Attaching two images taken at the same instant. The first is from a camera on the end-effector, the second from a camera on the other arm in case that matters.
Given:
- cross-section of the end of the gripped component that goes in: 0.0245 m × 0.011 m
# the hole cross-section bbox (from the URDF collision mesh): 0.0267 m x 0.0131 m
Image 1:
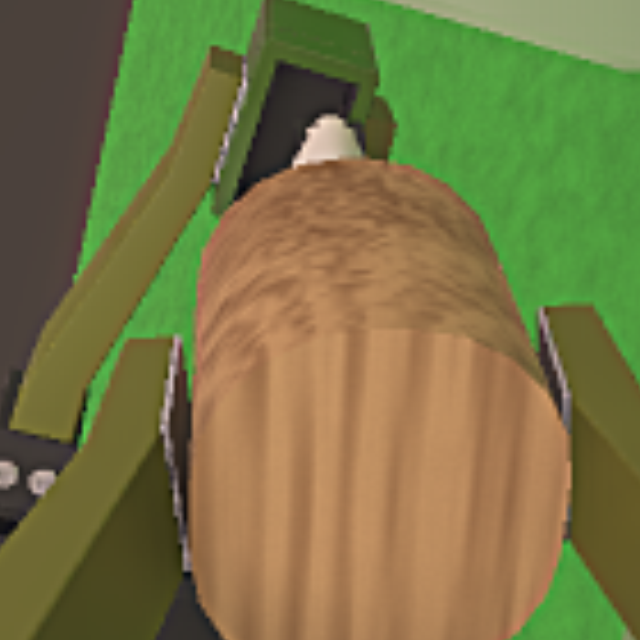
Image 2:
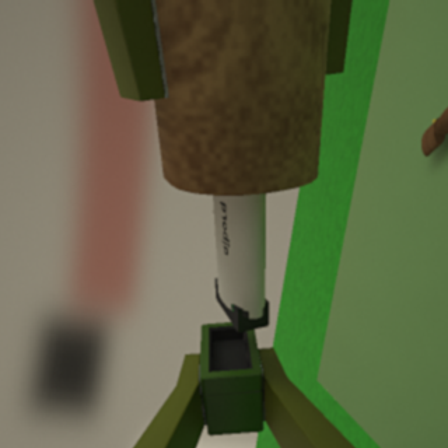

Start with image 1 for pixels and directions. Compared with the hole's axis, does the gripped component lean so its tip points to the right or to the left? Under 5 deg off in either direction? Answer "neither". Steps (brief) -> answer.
Tip at [325, 186]
50 mm back along its center line: [349, 331]
If it were straight, that would be at [338, 332]
The difference has a component of 10.3 px to the right
At about 7.25 px/mm, that's 10.3 / 7.25 = 1.4 mm
Its tail end leans asin(1.4 / 50) = 2° that way, so its tip points to the left
Answer: neither

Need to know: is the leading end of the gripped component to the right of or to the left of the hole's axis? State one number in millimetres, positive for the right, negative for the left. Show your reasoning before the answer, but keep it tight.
Tip at [325, 186], hole at [294, 146]
Gap along the axis ≈ 13.9 mm
Pushed straight in, it lands at [322, 154]
Its miss has a component of 27.5 px to the right
Scale that way ≈ 5.62 px/mm
Offset = 27.5 / 5.62 = 4.9 mm
Answer: 4.9

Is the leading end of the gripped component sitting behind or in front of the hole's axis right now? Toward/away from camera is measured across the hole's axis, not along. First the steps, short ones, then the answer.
Image 1: tip at [325, 186], hole at [294, 146]
Image 2: tip at [241, 313], hole at [228, 346]
Let g be the gap along the axis, d the offset away from image 1's camera, and s the offset to the right in image 1
s ≈ 4.9 mm
In image 1 it looks 6.9 mm out along the axis: 0.38 g + 0.93 d - 0.02 s = 6.9
In image 2 it looks 11.3 mm out along the axis: 0.81 g - 0.54 d + 0.21 s = 11.3
Solving: g = 13.9 mm, d = 1.8 mm
Answer: Behind

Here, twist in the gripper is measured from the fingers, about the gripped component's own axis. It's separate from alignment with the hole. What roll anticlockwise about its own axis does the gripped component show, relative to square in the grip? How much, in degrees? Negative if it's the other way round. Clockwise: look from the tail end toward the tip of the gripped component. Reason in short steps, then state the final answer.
Across its tip, its midline runs from [294, 186] to [356, 186]
Square in the fingers, that would run from [294, 189] to [356, 183]
So it's rolled about 7° clockwise
Answer: -7

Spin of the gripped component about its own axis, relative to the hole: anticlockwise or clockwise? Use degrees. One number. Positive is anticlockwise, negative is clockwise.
16

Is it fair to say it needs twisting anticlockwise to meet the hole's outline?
No
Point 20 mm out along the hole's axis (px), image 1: [296, 192]
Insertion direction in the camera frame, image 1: [-0.06, -0.49, 0.87]
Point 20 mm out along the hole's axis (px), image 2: [225, 299]
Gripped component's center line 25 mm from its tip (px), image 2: [239, 246]
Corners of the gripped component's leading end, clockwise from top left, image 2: [217, 301], [243, 296], [267, 326], [238, 333]
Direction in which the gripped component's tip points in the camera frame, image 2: [0.05, 0.83, 0.55]
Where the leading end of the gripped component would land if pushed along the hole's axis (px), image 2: [243, 345]
